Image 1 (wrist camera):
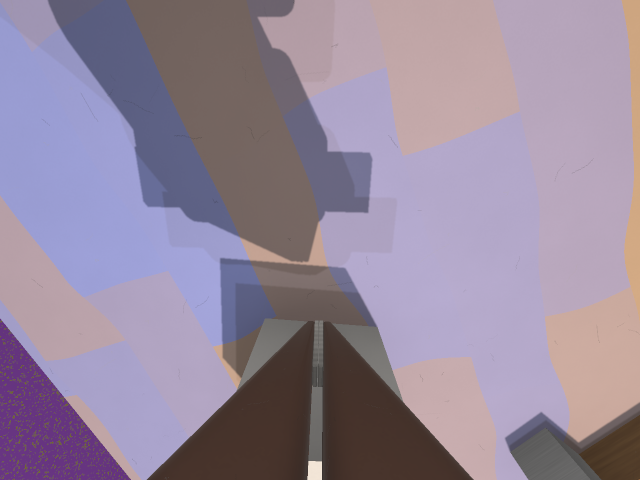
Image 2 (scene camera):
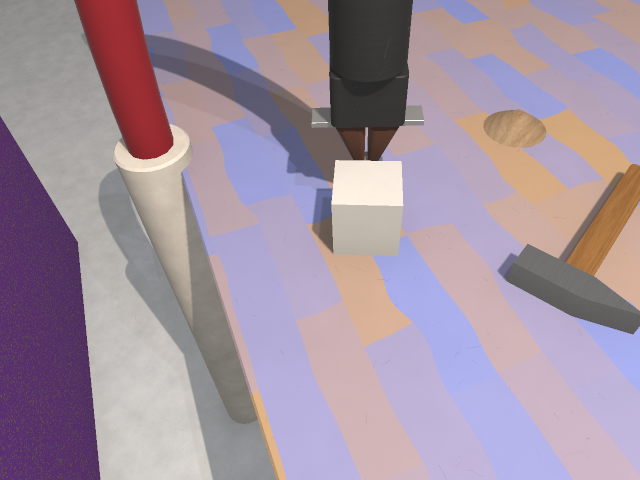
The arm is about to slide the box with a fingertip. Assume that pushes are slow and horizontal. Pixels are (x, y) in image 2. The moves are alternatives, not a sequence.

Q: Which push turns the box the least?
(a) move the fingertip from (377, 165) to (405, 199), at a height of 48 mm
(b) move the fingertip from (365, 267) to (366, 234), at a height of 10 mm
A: (b)

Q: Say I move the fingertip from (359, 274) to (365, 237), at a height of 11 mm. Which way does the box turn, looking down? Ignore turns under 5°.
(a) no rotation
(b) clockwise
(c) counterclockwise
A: a

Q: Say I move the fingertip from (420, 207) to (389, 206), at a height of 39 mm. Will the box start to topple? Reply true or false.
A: false

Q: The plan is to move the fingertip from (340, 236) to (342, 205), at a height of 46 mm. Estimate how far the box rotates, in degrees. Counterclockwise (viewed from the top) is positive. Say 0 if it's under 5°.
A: -25

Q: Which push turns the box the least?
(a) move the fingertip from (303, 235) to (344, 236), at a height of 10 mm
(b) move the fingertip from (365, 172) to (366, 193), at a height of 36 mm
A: (b)
